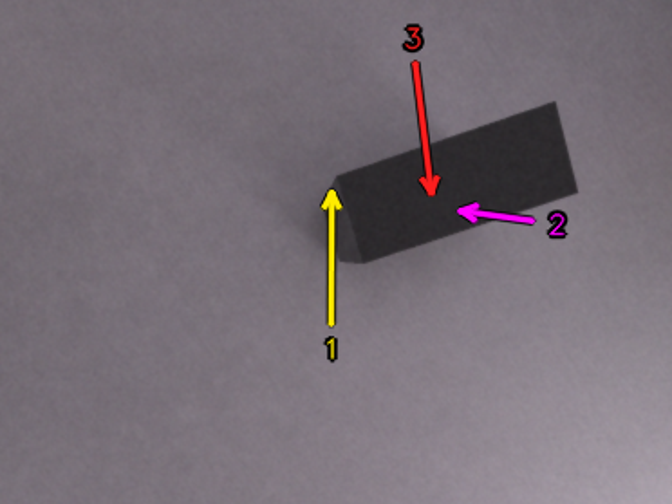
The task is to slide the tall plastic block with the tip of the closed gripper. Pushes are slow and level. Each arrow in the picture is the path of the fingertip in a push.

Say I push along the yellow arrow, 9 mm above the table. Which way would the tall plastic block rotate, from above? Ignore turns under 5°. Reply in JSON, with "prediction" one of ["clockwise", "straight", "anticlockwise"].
{"prediction": "clockwise"}
